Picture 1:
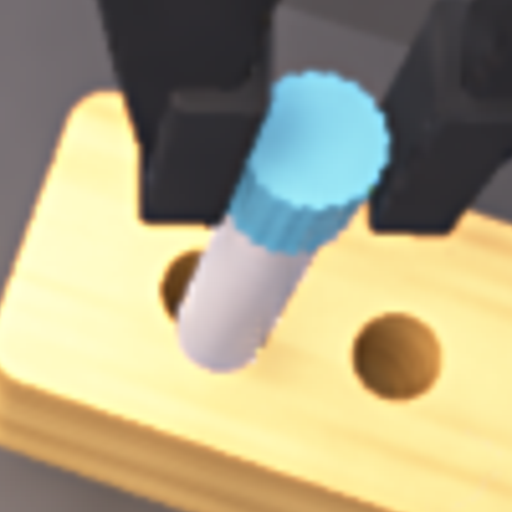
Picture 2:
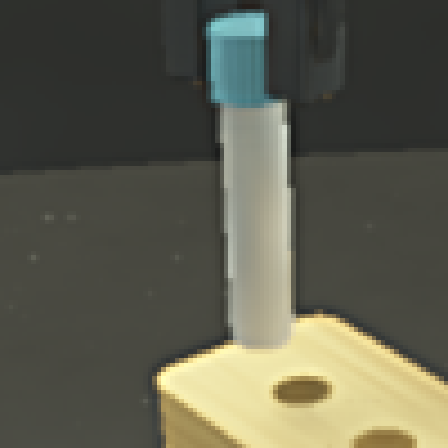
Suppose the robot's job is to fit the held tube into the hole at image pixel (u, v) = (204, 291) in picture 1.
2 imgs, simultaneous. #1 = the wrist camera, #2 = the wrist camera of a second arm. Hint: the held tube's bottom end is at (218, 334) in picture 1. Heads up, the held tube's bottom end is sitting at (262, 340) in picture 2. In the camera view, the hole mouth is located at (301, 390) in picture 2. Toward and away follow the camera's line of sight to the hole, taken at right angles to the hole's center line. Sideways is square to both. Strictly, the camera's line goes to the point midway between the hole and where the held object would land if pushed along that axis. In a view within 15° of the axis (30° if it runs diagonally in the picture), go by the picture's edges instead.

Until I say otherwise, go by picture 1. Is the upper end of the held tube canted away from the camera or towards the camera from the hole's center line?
away
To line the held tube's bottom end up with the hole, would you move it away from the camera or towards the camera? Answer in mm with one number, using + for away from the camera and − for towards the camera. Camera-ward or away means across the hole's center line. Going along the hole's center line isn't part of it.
+6
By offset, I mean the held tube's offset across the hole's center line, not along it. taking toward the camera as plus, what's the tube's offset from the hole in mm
+6 mm
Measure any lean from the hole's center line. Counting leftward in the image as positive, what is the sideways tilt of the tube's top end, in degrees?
2°
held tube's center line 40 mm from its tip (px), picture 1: (302, 165)
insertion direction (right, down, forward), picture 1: [0.03, 0.16, 0.99]
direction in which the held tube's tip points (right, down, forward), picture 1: [0.03, 0.22, 0.98]
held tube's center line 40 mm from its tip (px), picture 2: (250, 60)
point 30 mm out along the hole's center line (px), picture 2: (287, 195)
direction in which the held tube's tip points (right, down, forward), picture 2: [0.04, 0.84, 0.55]
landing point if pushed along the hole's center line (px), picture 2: (268, 411)
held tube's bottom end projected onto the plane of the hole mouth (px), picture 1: (201, 362)
